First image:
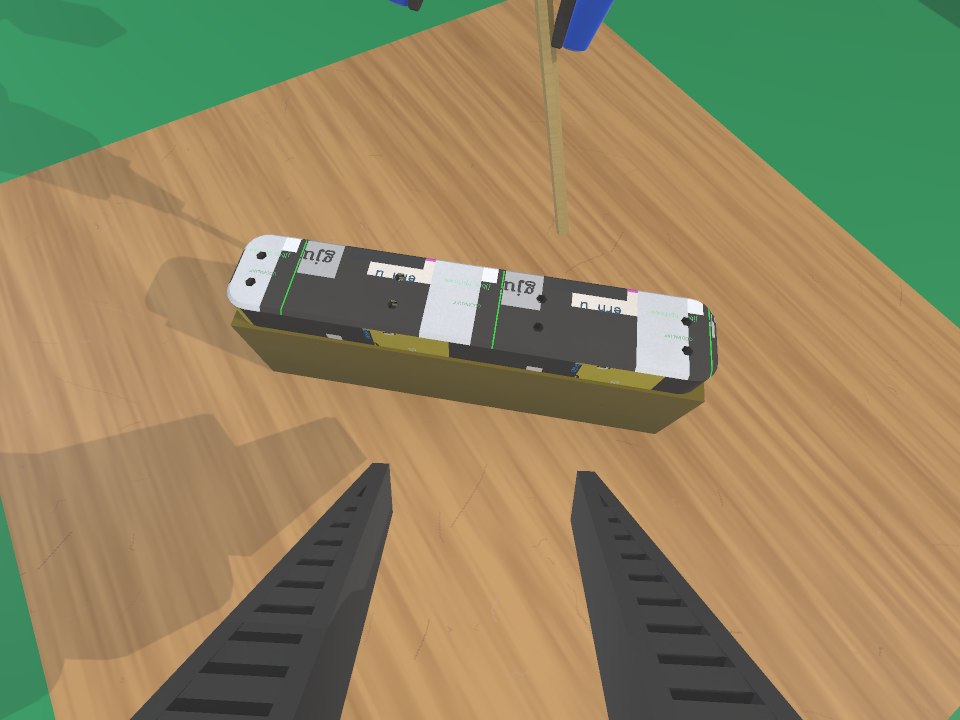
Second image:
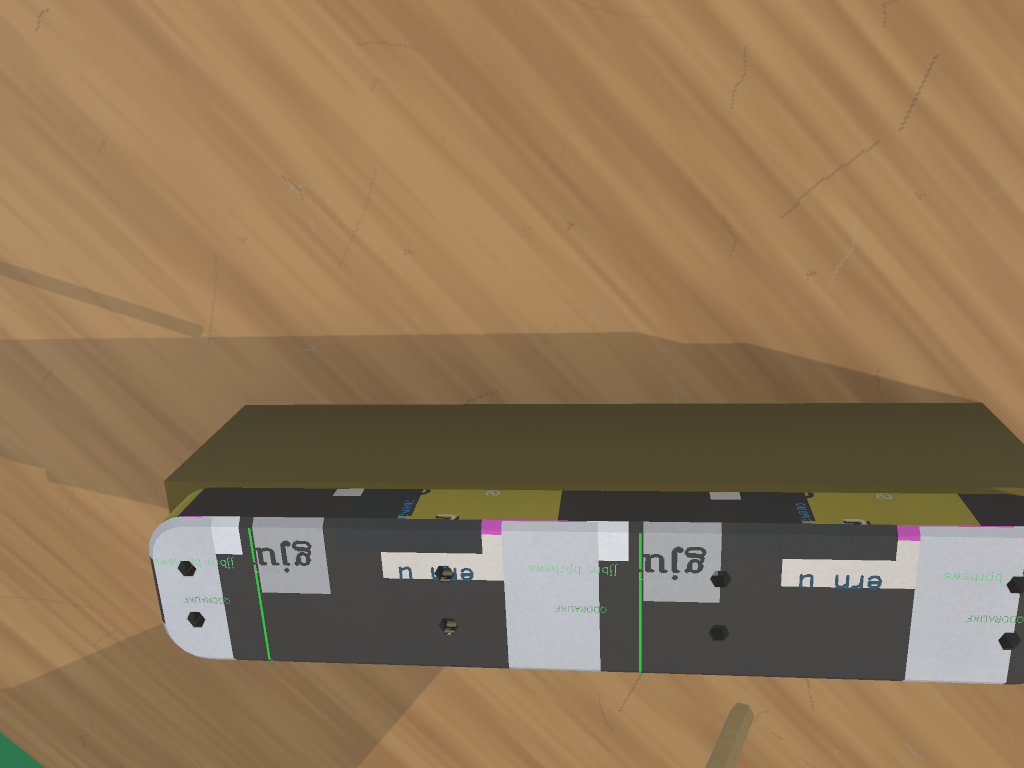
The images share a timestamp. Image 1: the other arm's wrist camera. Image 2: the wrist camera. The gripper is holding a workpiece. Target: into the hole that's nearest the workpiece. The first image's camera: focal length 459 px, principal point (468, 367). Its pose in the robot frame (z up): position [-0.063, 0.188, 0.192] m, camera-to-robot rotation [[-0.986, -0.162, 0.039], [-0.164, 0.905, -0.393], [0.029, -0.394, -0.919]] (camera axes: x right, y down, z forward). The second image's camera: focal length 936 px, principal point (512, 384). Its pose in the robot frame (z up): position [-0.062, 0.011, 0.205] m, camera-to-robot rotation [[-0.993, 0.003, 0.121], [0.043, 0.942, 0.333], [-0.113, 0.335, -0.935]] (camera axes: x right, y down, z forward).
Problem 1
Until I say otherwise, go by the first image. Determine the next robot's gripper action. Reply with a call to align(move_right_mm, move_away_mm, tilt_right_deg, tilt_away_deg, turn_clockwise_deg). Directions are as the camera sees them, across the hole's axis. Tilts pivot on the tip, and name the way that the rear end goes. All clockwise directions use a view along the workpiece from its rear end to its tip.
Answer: align(0.1, 0.5, 19, -9, -2)
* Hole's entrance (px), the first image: (541, 298)
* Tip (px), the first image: (562, 232)
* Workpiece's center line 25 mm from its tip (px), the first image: (555, 144)
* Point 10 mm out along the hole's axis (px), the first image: (546, 282)
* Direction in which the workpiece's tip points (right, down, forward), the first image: [0.23, 0.60, 0.77]
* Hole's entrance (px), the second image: (720, 579)
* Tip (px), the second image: (742, 712)
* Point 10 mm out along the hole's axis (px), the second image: (726, 611)
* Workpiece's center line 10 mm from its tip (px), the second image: (728, 746)
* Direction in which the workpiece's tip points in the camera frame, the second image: [0.40, -0.12, 0.91]
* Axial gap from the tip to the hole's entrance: 35.0 mm
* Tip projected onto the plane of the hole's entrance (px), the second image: (719, 582)
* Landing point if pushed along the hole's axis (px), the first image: (540, 299)
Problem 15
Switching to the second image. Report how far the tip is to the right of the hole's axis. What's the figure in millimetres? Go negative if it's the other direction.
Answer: -0.3
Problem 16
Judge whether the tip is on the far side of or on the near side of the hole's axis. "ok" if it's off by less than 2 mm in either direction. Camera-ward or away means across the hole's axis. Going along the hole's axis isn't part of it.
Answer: ok
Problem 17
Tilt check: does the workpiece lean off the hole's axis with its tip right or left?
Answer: Right
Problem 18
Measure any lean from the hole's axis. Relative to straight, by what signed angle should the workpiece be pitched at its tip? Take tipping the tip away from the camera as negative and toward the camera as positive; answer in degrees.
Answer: +15°
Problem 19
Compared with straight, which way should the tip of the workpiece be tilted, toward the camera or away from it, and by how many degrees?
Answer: Toward the camera, 15°
